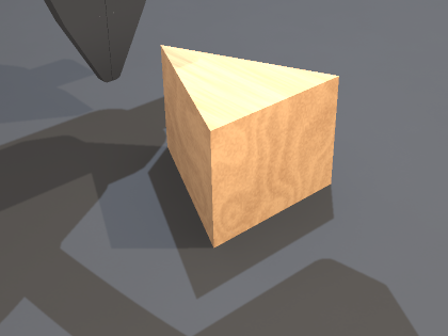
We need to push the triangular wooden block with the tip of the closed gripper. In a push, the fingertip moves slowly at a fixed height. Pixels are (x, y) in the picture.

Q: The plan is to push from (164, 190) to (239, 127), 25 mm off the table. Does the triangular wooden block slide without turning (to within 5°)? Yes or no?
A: No
